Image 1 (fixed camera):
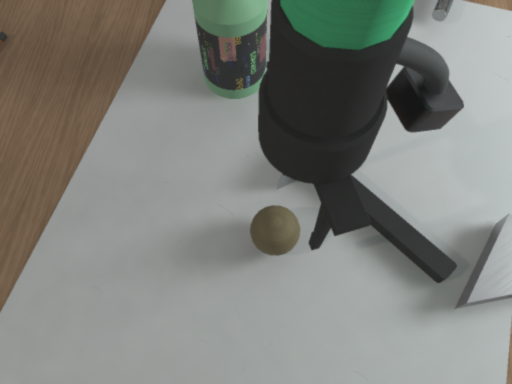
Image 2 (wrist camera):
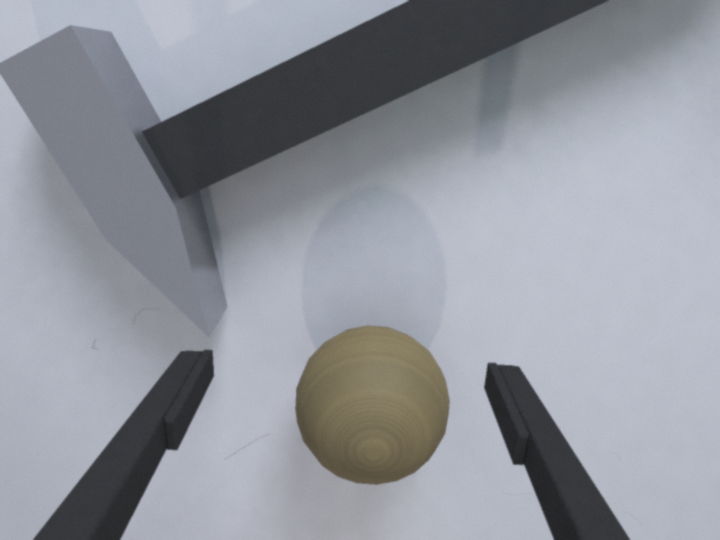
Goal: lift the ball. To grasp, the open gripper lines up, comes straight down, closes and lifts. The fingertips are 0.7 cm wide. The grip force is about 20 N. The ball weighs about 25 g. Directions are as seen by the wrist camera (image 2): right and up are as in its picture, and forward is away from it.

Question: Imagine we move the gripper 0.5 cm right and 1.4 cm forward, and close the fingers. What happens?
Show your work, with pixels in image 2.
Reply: Open fingertips: [249, 351] and [493, 362]
Their height above the table: 2.8 cm
Way in: clear.
The fingers overlap it by 0.9 cm from their tips.
They meet a corner or a slope.
That's too steep for friction to hold.
Answer: It slips out as the fingers close.

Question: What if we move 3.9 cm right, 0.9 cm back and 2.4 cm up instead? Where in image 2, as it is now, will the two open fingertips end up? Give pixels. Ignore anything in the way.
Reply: [385, 258] and [675, 272]

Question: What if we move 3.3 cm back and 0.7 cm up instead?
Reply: [160, 357] and [530, 374]

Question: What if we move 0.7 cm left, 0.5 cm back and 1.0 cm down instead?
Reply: [177, 413] and [459, 425]

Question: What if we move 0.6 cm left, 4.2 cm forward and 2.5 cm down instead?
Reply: [231, 420] and [434, 429]
